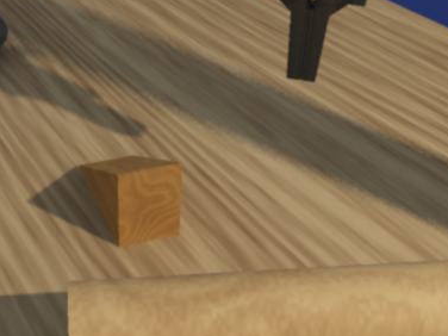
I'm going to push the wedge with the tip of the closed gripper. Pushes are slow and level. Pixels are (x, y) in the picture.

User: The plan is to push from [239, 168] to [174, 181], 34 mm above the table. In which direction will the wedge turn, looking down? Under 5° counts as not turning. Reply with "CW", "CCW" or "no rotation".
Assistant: CW

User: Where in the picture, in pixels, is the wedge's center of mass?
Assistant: [132, 188]
